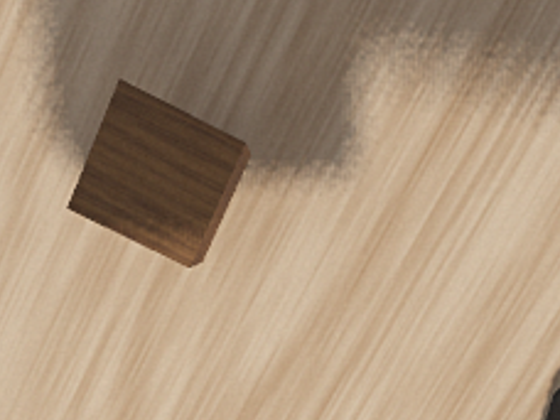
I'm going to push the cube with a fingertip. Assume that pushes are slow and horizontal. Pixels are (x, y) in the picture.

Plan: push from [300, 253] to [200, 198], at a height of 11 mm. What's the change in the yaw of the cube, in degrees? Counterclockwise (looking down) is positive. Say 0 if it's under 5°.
0

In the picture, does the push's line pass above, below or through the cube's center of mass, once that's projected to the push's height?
Through it

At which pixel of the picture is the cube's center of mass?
[165, 179]

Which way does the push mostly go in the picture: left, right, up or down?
left
